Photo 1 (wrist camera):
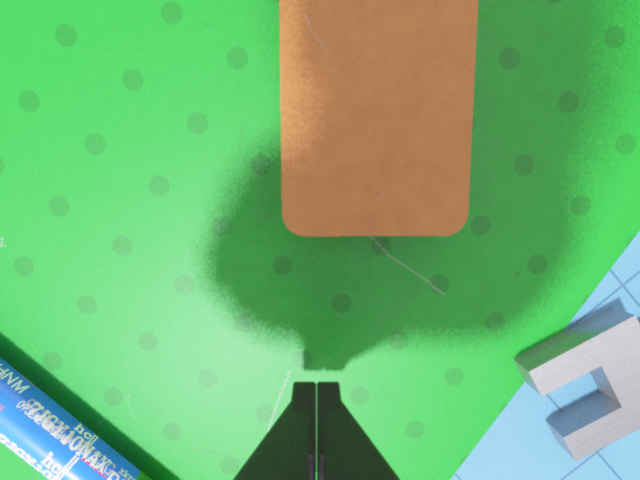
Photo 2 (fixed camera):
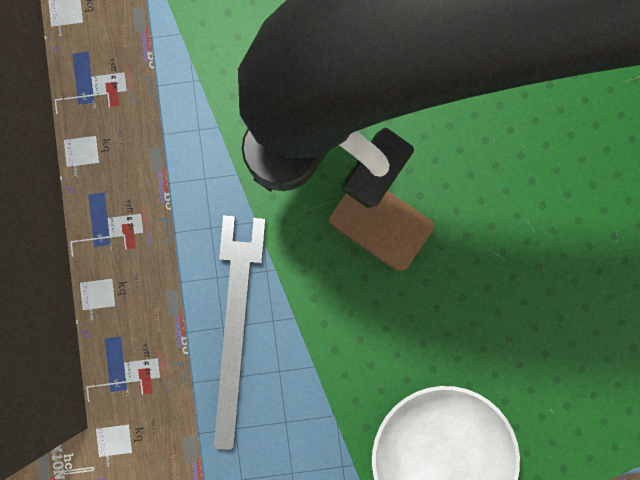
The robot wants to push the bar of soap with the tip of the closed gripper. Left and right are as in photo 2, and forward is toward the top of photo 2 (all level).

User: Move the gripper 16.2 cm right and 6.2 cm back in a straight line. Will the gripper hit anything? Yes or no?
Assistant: Yes
